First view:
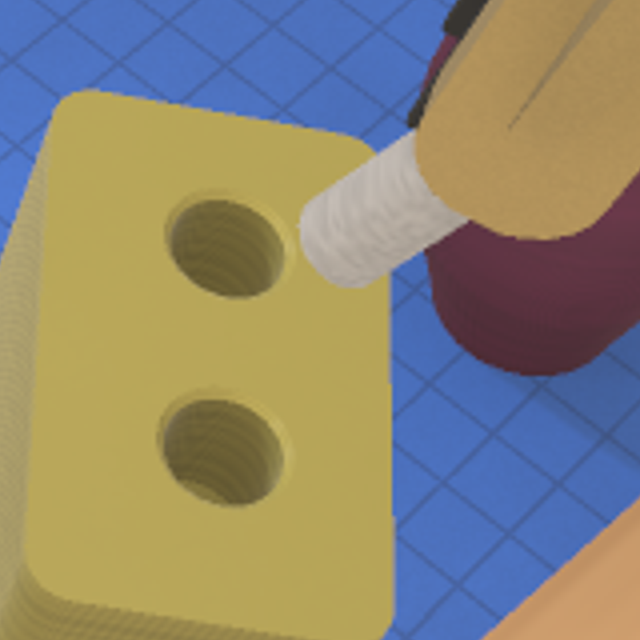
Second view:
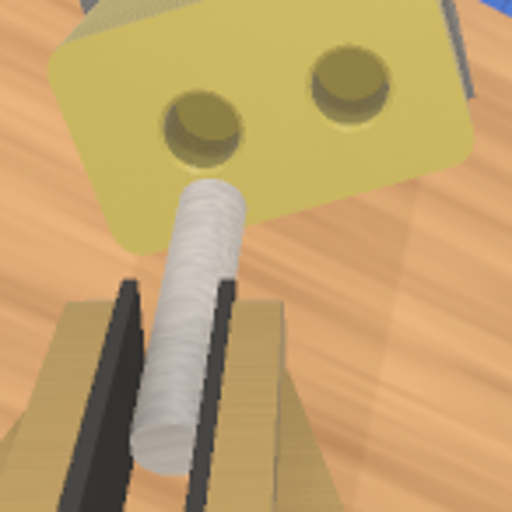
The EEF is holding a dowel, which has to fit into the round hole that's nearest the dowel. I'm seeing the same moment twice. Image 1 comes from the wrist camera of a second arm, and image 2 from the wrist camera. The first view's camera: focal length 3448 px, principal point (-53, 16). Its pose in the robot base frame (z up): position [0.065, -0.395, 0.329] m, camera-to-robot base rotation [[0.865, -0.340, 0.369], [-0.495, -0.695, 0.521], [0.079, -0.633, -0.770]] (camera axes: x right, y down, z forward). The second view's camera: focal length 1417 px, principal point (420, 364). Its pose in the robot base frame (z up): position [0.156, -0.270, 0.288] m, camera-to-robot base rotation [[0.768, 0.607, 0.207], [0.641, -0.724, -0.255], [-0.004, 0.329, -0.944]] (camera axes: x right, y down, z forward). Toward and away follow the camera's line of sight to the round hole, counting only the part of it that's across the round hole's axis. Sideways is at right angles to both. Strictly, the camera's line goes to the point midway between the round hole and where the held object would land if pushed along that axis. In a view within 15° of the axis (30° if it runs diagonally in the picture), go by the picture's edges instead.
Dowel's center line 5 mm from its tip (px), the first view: (388, 210)
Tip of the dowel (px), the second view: (213, 205)
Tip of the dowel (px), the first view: (341, 241)
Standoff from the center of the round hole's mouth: 20.4 mm
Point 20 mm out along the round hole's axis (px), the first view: (308, 276)
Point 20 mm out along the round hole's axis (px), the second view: (177, 193)
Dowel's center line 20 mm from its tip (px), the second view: (185, 355)
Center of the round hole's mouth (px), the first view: (225, 447)
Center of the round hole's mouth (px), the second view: (201, 133)
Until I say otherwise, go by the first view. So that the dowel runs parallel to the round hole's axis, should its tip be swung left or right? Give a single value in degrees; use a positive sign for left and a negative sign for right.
-19.8
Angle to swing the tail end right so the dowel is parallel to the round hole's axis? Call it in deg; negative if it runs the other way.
-19.8
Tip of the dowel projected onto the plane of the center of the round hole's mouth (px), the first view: (255, 415)
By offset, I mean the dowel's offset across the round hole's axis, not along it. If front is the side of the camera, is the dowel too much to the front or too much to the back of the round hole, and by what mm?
Too much to the back, 3.4 mm.
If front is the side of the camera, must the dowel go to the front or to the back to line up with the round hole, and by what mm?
To the front, 3.4 mm.
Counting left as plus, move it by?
0.9 mm
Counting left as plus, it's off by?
-0.9 mm
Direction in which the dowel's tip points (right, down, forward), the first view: [-0.48, 0.43, 0.77]
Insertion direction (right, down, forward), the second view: [-0.03, -0.43, 0.90]
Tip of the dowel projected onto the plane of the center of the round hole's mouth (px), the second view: (233, 143)
